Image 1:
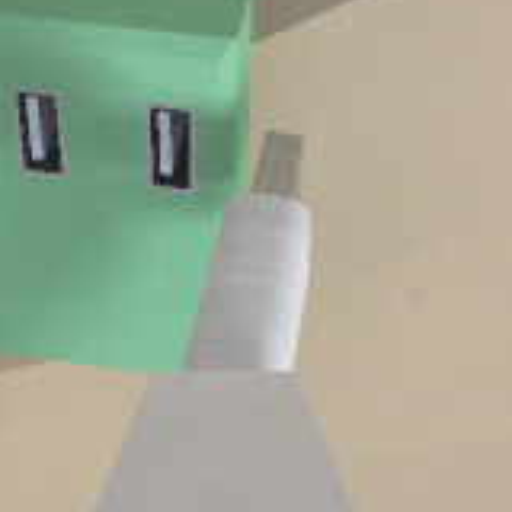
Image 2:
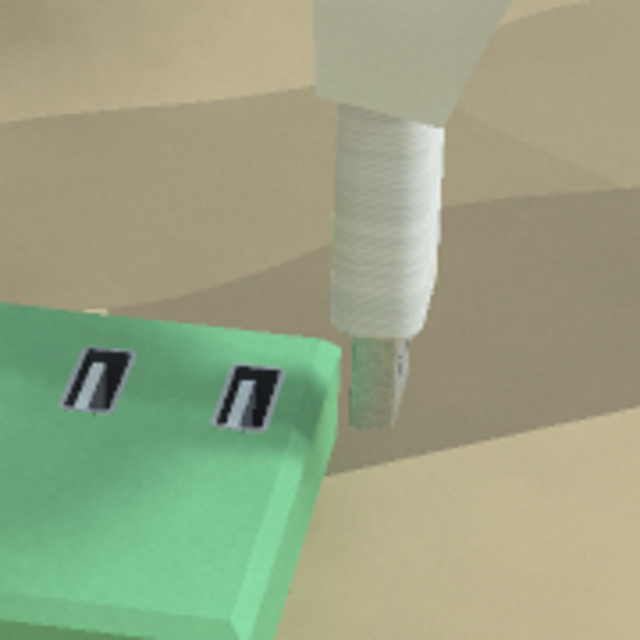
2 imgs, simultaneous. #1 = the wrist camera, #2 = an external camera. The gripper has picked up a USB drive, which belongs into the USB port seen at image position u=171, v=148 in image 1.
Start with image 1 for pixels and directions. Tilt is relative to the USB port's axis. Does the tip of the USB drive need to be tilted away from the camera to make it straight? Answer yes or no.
yes
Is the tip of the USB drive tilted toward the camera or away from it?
toward
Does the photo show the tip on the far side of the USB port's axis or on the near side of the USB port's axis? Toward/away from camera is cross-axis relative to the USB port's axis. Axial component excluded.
near side
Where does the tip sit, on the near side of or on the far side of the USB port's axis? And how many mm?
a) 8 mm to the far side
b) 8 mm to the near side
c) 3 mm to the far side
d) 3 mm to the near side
d
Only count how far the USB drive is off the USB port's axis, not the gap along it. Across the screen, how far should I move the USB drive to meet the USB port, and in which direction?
14 mm to the left
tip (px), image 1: (283, 170)
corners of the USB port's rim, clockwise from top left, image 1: (150, 106), (190, 110), (191, 189), (152, 185)
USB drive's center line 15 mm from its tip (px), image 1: (262, 263)
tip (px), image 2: (379, 399)
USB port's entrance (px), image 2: (248, 397)
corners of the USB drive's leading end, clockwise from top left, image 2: (366, 366), (408, 371), (392, 432), (349, 428)
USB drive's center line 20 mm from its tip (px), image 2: (386, 232)
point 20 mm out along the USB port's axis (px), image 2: (254, 228)
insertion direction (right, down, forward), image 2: [-0.02, 0.79, 0.61]
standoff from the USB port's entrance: 2 mm
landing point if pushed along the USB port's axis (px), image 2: (378, 412)
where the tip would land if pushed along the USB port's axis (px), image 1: (285, 161)
